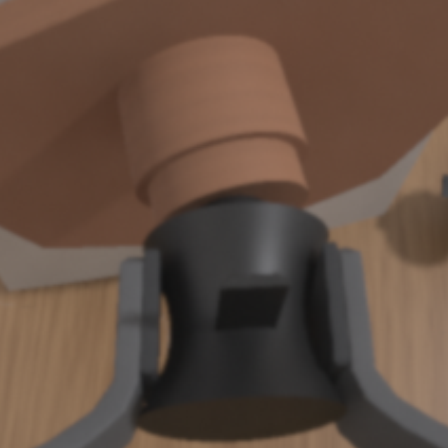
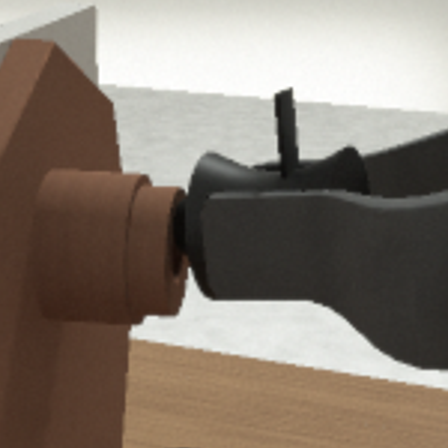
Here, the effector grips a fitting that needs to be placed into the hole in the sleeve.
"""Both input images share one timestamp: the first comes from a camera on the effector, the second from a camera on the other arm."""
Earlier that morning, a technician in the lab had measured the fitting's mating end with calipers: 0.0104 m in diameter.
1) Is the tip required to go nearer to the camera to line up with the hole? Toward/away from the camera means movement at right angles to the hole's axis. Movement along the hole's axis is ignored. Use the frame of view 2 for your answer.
no
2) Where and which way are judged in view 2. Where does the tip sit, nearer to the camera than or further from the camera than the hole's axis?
nearer
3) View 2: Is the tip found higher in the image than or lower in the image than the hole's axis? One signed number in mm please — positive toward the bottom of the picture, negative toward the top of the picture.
-5
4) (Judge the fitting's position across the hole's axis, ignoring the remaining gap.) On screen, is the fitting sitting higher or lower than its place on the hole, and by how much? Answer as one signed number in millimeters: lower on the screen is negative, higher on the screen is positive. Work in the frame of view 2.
+5 mm
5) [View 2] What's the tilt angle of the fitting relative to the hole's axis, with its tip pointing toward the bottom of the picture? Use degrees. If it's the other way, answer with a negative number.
+4
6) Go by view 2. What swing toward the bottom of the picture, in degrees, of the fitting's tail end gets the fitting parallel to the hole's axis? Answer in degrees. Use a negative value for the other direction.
+4
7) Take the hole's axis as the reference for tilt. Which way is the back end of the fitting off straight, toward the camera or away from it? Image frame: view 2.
Toward the camera, by 13°.
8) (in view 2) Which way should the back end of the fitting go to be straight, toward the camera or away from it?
Away from the camera, by 13°.
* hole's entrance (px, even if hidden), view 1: [233, 215]
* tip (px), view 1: [234, 211]
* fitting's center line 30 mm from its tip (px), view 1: [241, 412]
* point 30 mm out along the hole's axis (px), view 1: [280, 405]
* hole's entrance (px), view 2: [178, 252]
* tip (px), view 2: [184, 227]
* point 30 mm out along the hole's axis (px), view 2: [341, 262]
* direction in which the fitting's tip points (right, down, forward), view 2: [-0.93, -0.06, 0.38]
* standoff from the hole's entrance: 1 mm
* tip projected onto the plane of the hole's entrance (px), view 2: [177, 227]
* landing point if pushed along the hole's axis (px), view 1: [232, 203]
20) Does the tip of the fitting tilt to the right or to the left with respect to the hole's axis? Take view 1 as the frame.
right
